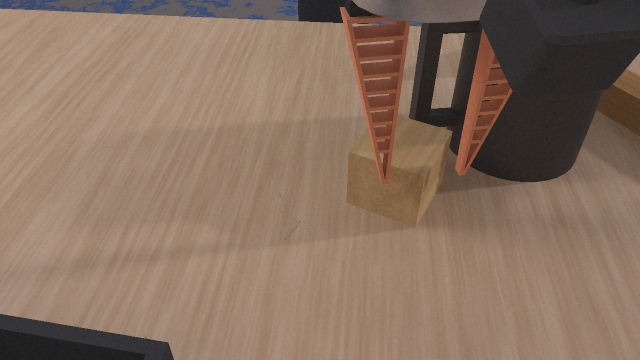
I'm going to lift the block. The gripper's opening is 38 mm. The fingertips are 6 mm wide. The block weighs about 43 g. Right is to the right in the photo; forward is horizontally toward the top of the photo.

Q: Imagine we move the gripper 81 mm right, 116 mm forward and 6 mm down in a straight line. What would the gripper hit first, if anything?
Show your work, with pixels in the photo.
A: Path of the gripper's tip: (422, 176) to (512, 75)
Height above the table: 33 mm to 27 mm
After 6 mm, a finger hits the block at (390, 165).
Answer: The block
